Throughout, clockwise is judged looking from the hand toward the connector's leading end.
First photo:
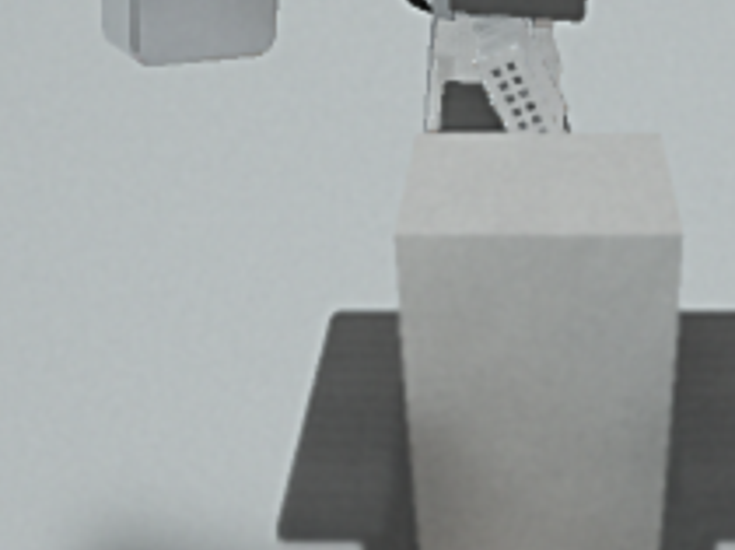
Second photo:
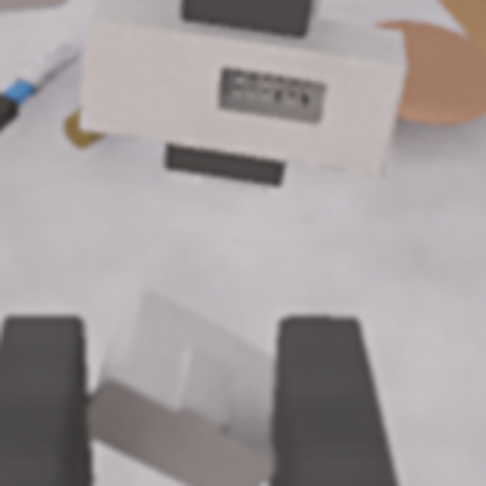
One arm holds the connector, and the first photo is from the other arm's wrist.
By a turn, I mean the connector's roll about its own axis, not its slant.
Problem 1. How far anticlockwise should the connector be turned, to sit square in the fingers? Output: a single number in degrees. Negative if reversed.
30

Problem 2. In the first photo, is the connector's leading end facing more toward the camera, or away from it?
Toward
